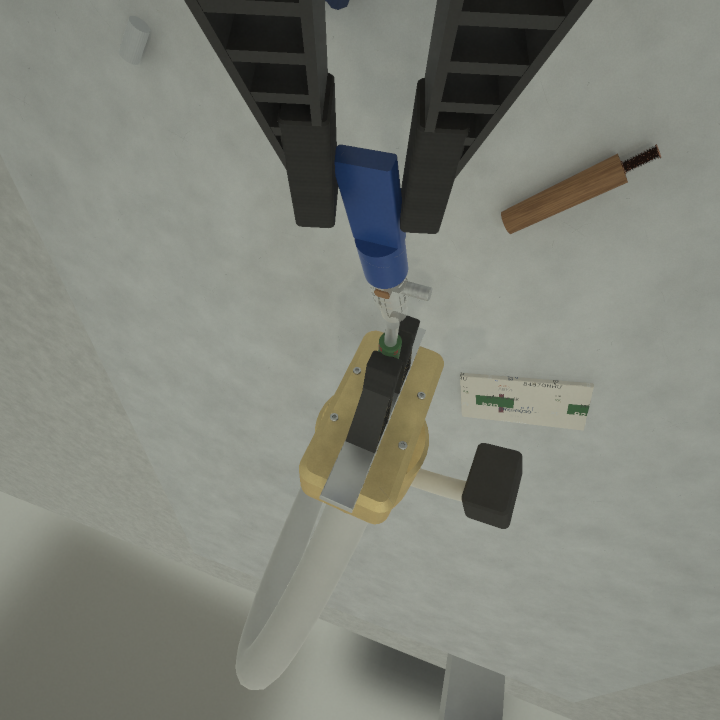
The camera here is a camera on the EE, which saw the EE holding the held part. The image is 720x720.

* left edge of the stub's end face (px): [386, 322]
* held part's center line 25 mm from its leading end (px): [387, 275]

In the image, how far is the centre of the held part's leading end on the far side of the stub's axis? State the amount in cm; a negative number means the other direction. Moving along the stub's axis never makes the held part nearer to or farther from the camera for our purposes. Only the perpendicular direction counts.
-0.02
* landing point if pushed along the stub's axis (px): [392, 323]
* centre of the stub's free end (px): [392, 323]
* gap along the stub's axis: 1.06 cm
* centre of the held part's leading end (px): [394, 311]

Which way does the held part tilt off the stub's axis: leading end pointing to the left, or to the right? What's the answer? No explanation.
right

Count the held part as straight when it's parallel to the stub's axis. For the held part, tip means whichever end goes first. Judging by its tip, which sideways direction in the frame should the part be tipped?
Left
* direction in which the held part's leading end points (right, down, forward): [0.17, 0.37, 0.91]
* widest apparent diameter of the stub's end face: 14 px
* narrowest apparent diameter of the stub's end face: 12 px
